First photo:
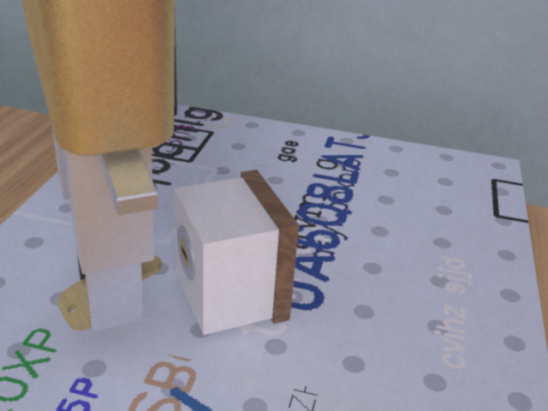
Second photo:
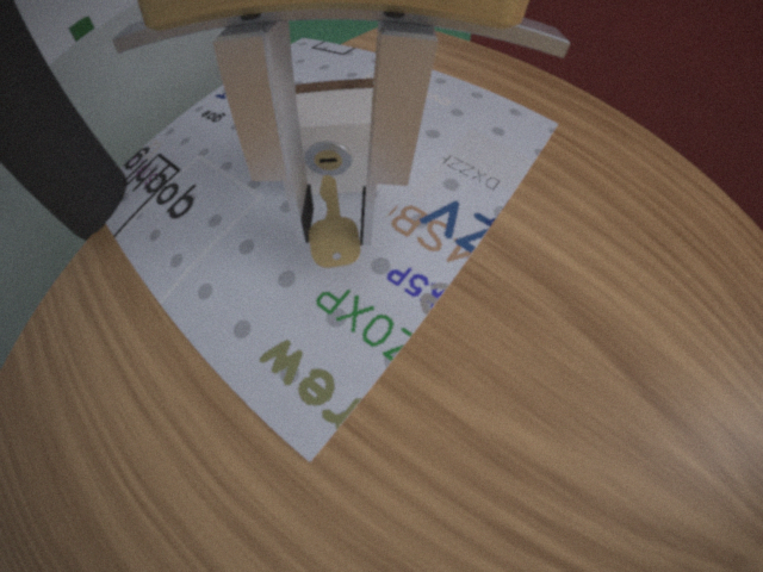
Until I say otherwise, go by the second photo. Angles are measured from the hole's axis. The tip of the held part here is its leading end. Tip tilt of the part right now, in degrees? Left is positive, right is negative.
+14°
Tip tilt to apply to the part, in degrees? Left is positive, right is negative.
-14°
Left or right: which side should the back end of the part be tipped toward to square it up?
Left
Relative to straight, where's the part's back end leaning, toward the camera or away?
It's leaning away from the camera.
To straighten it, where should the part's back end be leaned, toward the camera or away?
It should be leaned toward the camera.
